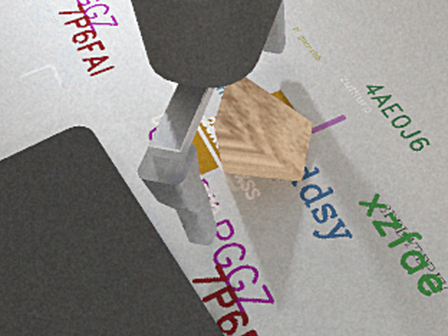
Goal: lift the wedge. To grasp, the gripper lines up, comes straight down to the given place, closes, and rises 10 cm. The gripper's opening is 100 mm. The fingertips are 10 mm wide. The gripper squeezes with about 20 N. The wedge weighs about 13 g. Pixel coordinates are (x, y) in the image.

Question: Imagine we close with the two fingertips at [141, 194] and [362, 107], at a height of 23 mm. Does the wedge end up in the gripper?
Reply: No.
